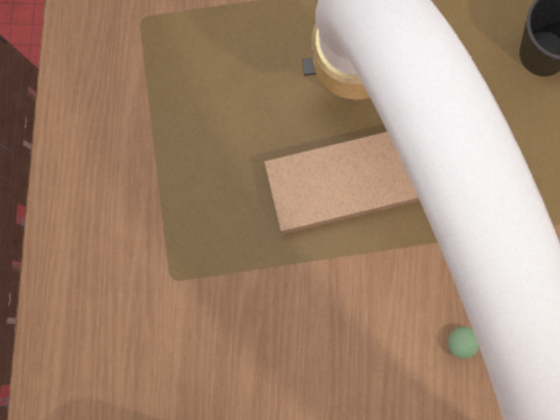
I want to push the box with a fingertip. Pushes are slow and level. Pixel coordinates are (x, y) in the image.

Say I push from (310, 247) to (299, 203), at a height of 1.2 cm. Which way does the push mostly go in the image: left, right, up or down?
up

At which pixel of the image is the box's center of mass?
(344, 180)

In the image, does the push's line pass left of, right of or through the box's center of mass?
Left of it

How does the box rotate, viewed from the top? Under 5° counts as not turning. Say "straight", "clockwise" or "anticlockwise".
clockwise
